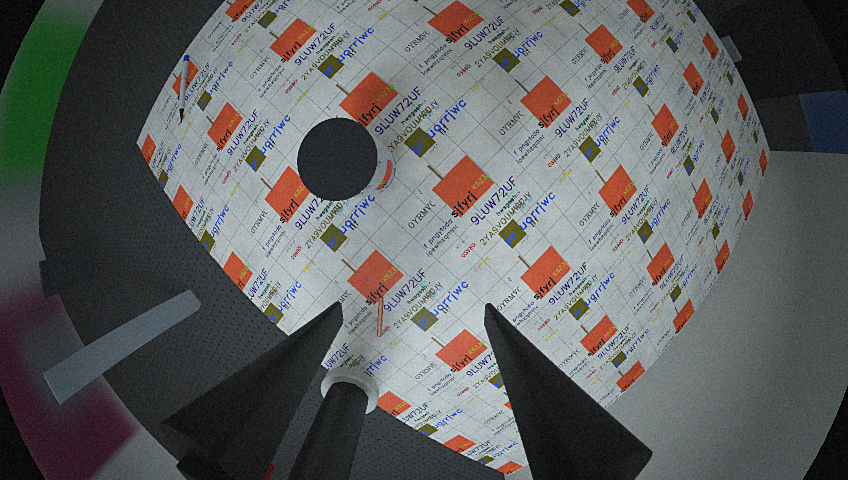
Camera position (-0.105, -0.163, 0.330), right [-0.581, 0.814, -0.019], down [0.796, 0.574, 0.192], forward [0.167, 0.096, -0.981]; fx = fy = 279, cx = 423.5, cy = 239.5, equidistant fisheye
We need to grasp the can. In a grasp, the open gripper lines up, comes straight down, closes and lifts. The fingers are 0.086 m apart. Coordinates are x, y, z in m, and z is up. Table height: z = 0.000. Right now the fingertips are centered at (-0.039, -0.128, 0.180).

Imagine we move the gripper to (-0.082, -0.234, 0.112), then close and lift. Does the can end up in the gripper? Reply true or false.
true

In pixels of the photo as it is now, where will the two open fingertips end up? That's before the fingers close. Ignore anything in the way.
(292, 163) and (392, 157)

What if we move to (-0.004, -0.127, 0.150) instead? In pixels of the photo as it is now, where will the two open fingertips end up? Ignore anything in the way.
(332, 328) and (446, 332)

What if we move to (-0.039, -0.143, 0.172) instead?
(327, 293) and (463, 295)

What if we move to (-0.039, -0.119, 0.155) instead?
(363, 303) and (487, 304)

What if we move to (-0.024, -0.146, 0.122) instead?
(336, 283) and (441, 285)
